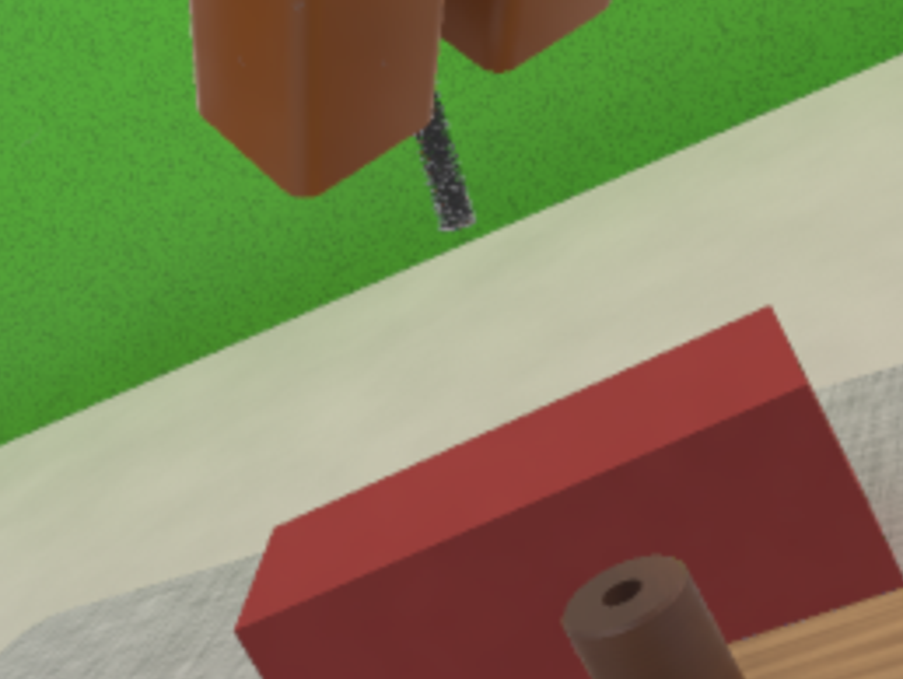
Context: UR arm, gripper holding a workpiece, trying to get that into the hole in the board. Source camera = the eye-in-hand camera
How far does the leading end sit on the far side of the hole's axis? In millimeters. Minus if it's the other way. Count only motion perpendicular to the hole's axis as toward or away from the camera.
-2

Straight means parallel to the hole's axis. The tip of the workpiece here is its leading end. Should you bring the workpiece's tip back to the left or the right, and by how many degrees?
The right, 12°

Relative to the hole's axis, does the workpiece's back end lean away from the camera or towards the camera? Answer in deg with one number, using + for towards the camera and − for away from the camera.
-1

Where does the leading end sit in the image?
(458, 226)

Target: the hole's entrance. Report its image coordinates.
(621, 592)

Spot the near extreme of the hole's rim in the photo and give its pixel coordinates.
(626, 601)

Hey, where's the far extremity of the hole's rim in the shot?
(617, 583)

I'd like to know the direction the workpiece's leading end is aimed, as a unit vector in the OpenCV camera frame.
[0.29, 0.94, 0.20]

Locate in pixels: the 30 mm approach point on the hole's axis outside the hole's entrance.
(449, 274)

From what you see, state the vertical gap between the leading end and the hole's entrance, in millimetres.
33

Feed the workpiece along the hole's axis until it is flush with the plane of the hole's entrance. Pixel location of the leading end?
(653, 588)
